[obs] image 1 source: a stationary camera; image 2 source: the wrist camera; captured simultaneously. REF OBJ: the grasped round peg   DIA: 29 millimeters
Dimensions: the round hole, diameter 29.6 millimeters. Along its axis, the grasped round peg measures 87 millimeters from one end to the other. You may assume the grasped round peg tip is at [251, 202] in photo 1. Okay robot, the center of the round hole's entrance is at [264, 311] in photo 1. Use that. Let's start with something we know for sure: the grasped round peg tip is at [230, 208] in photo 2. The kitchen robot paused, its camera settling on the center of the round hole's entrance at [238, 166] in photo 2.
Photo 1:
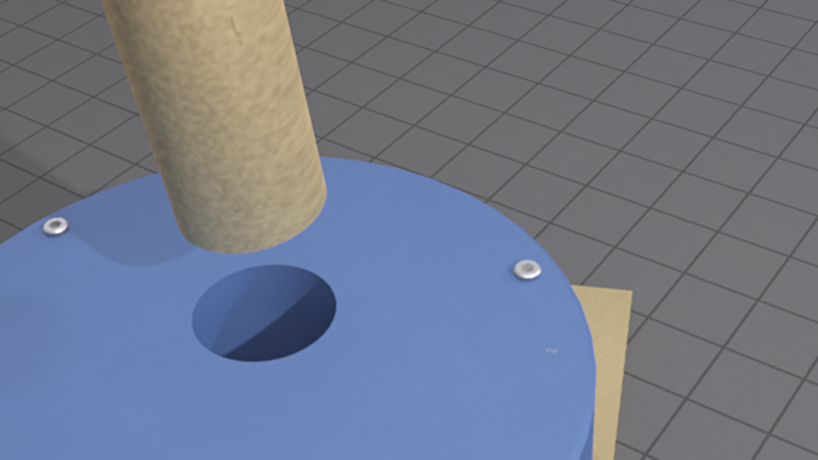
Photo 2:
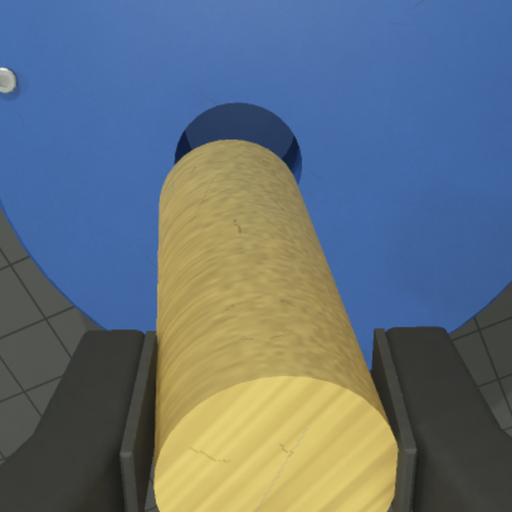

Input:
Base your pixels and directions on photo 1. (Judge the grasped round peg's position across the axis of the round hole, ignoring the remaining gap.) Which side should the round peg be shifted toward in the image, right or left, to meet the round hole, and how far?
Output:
Left, 1.2 mm
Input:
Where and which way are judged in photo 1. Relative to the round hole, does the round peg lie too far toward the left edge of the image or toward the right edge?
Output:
It lies too far toward the right edge.
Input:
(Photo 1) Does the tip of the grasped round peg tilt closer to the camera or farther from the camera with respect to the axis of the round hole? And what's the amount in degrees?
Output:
1.4° farther
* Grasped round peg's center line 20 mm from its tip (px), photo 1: [227, 117]
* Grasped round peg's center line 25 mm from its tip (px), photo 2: [239, 259]
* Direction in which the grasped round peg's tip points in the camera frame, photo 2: [-0.11, -0.47, 0.88]
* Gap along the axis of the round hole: 27.2 mm
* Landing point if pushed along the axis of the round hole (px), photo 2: [233, 165]
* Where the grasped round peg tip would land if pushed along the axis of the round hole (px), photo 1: [270, 309]
